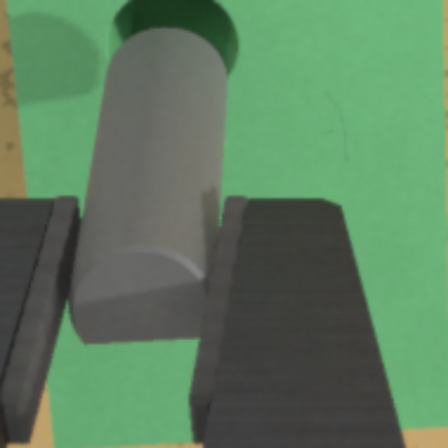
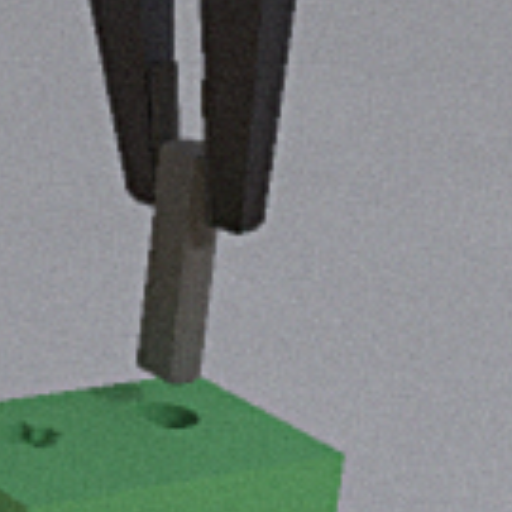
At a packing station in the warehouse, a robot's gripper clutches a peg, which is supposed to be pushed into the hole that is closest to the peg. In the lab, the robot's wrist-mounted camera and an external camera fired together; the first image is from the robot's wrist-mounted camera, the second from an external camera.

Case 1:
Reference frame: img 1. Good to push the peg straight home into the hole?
Yes. It's lined up and straight, so slide it straight in.
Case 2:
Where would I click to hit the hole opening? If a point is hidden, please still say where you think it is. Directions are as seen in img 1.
(172, 45)
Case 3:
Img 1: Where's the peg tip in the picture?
(167, 80)
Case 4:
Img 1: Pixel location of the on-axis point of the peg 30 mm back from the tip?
(144, 281)
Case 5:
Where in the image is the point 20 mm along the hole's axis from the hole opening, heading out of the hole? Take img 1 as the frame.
(161, 164)
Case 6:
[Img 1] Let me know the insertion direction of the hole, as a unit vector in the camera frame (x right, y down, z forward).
[-0.10, -0.40, 0.91]
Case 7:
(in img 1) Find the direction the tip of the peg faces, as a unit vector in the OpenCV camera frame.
[-0.09, -0.40, 0.91]
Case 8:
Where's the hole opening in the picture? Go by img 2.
(163, 414)
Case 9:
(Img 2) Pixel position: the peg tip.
(166, 373)
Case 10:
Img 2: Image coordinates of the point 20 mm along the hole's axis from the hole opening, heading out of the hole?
(179, 282)
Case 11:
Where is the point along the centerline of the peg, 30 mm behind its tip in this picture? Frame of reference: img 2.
(190, 171)
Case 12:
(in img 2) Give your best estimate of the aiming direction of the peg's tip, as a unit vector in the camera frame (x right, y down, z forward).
[-0.10, 0.93, 0.34]
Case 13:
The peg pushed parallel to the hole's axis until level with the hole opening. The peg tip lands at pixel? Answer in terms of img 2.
(161, 414)
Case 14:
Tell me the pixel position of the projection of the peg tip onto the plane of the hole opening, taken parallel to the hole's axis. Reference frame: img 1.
(170, 46)
